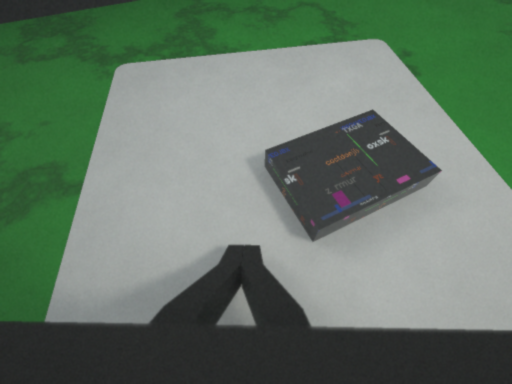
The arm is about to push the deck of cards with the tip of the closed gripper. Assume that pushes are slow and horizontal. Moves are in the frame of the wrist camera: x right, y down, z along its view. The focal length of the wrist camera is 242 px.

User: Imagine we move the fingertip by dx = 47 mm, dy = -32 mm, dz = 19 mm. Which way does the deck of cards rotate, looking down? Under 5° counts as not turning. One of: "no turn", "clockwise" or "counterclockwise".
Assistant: no turn
